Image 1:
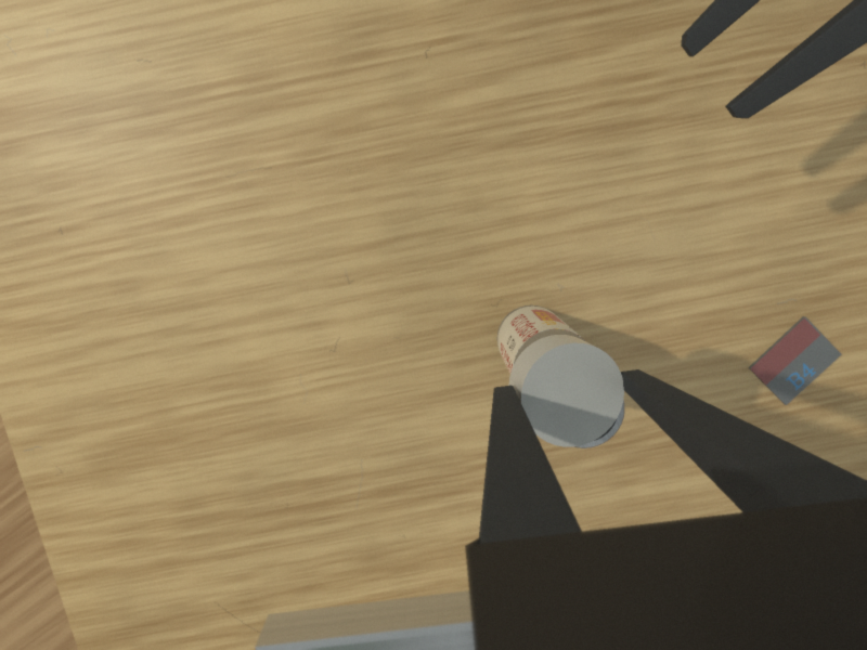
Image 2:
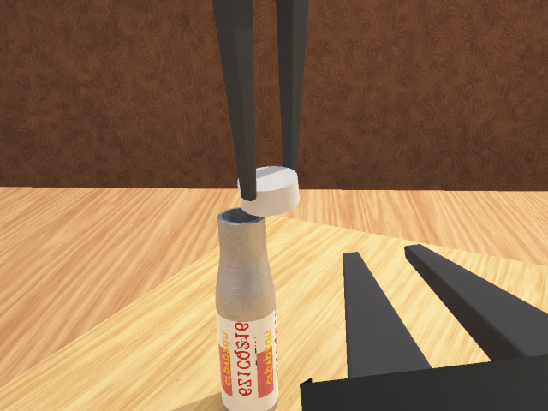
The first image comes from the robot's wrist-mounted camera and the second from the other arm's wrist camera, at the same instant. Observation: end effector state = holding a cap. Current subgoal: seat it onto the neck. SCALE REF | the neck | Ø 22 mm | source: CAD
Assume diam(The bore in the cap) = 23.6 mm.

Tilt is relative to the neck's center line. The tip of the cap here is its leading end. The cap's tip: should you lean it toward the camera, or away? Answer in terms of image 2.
toward
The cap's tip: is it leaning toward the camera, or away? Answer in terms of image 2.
away
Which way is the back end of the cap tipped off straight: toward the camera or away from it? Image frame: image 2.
The back end is tipped toward the camera.
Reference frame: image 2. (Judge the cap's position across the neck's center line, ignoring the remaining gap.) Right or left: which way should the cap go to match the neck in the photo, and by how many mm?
Left, 13 mm
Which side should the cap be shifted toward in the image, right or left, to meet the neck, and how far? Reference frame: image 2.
Left, 13 mm
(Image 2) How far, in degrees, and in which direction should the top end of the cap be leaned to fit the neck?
5° to the right
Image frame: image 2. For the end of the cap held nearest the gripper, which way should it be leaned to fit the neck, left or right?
right
